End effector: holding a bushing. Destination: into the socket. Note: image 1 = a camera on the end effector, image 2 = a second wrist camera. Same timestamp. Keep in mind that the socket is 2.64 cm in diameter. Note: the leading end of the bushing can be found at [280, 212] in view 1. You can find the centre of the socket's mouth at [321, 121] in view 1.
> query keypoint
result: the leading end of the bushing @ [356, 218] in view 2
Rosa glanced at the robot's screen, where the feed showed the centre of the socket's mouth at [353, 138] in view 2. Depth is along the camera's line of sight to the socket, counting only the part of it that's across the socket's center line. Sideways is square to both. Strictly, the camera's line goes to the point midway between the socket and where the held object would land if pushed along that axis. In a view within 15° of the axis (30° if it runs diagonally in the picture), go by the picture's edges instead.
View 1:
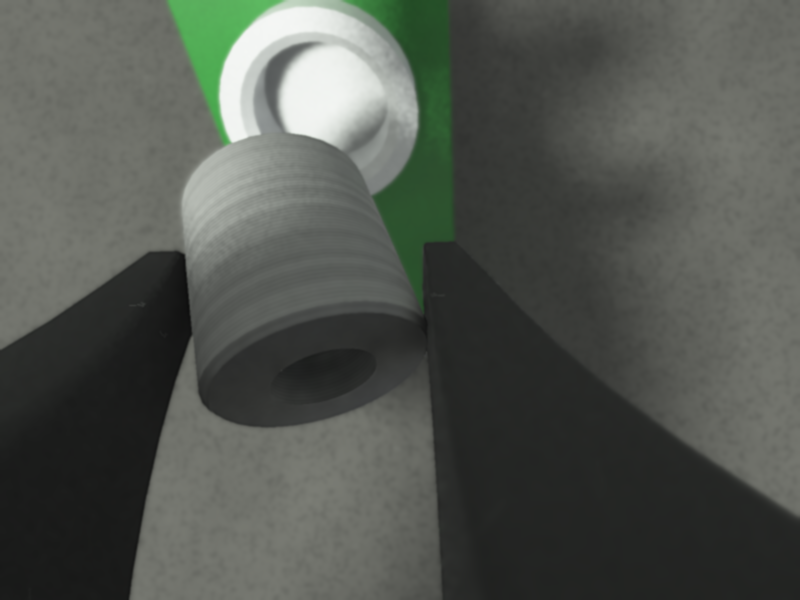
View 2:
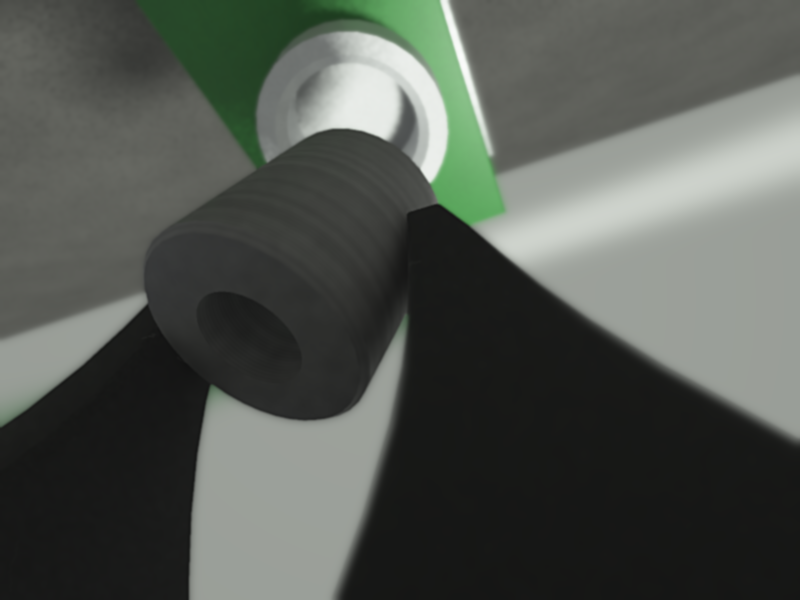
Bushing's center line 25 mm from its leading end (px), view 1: [320, 360]
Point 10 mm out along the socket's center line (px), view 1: [315, 143]
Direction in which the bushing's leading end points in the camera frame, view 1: [-0.32, -0.78, 0.53]
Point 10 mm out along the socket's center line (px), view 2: [350, 162]
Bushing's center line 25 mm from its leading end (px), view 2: [261, 326]
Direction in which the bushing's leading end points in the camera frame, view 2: [0.33, -0.59, 0.74]
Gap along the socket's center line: 30.6 mm
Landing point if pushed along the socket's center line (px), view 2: [364, 130]
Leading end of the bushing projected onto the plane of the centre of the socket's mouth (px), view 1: [307, 125]

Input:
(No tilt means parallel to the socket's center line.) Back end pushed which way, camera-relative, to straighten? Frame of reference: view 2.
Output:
Away from the camera.

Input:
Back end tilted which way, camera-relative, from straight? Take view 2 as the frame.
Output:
Toward the camera.

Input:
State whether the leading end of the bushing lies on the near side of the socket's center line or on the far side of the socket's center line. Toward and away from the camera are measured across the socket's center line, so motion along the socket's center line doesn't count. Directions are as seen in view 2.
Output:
Near side

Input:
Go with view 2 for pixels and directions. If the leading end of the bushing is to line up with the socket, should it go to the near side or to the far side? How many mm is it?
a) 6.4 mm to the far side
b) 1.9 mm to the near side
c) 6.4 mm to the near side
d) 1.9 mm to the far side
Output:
d

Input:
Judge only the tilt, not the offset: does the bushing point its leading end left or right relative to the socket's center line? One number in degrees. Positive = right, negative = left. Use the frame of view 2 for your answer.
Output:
21

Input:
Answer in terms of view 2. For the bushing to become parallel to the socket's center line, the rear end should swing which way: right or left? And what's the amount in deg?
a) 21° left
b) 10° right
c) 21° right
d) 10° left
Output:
c

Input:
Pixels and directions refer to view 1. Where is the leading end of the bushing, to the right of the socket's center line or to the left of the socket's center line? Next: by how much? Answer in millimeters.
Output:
Left, 2.1 mm

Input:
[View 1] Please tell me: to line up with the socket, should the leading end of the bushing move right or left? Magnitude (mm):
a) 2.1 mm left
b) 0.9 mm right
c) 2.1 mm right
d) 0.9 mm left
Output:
c
